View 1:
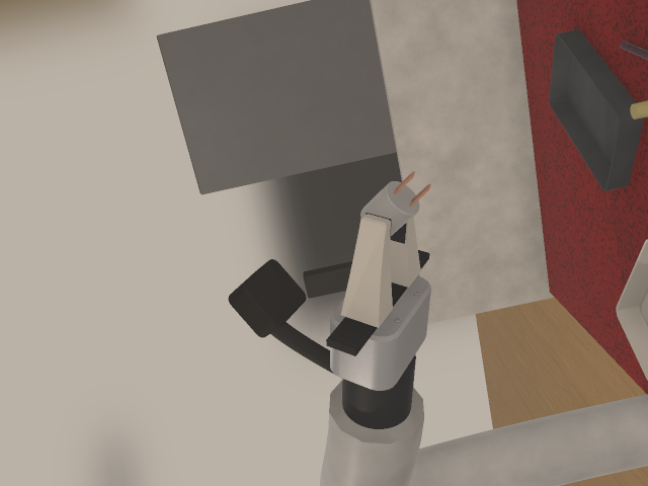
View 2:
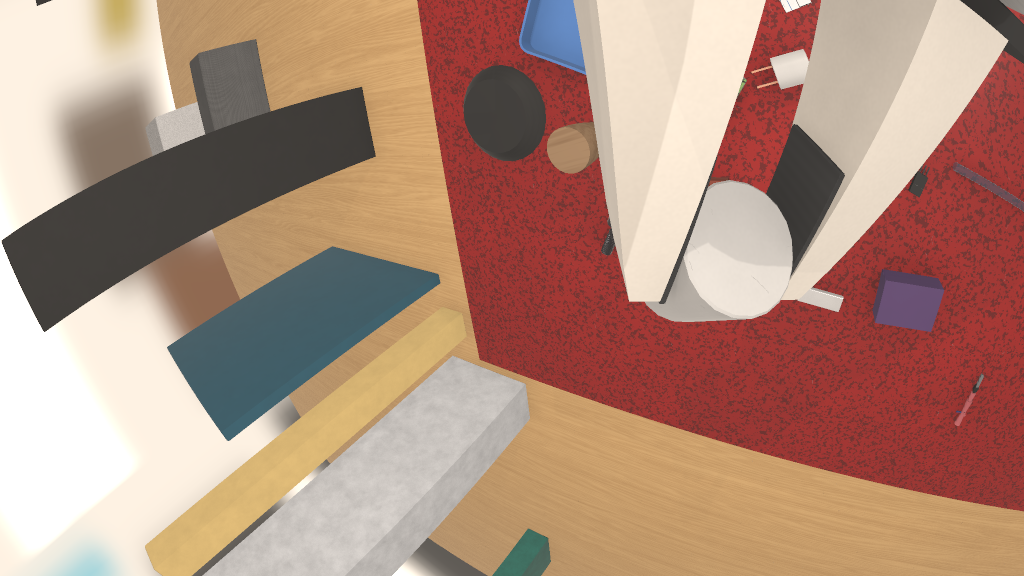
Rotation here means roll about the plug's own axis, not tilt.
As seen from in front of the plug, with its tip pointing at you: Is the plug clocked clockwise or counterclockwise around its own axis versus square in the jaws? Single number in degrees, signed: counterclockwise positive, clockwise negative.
13

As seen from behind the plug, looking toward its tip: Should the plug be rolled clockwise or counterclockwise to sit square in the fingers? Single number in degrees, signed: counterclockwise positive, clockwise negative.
13

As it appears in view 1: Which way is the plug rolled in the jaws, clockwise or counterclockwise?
counterclockwise
